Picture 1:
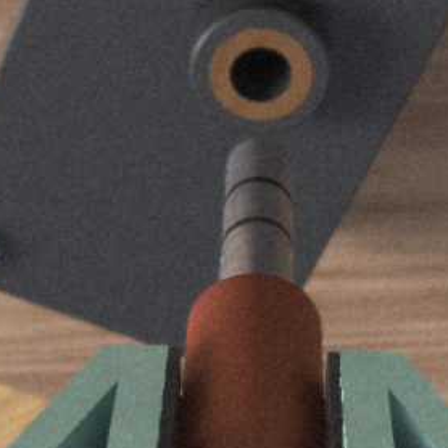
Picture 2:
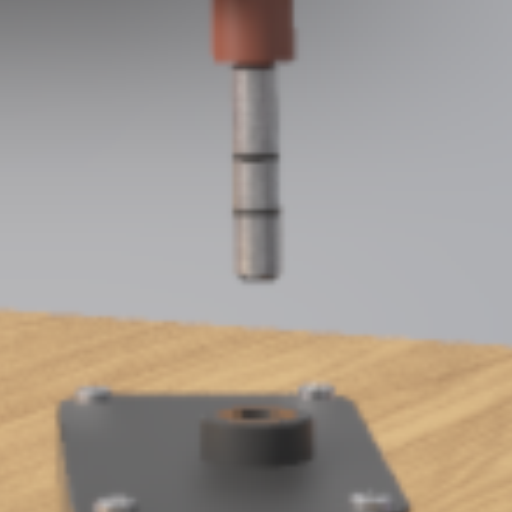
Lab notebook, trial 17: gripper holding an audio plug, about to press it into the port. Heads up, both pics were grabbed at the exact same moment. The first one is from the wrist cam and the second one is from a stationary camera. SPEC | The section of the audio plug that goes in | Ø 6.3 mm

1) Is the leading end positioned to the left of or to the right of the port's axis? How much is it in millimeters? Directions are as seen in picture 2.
0 mm

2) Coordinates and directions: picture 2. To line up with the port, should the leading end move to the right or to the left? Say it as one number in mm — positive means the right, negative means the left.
0

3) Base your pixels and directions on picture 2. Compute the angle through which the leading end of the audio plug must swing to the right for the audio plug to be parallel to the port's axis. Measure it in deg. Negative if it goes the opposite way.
-1

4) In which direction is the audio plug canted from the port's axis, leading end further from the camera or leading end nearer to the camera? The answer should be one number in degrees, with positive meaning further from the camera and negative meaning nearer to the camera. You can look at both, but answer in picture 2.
-2

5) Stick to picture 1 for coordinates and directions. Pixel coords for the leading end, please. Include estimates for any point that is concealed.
[259, 162]

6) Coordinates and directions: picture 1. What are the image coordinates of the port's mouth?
[260, 74]

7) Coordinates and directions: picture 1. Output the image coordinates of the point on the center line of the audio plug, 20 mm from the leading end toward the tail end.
[256, 267]

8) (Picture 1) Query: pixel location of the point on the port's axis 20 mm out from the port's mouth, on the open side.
[258, 167]

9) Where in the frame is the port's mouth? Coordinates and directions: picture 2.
[256, 414]

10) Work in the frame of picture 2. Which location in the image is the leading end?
[258, 280]

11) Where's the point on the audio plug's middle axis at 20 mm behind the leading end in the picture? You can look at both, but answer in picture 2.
[255, 134]

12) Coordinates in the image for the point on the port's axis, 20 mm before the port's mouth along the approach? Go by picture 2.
[257, 270]

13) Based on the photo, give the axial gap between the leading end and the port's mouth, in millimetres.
19

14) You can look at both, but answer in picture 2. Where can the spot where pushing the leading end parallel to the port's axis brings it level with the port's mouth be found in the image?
[258, 414]

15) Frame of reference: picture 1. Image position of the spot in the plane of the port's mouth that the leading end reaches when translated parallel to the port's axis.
[262, 75]

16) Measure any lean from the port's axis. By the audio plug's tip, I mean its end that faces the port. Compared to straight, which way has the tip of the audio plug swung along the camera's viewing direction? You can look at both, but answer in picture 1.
Away from the camera

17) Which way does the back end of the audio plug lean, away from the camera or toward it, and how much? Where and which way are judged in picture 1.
Toward the camera, 3 degrees.
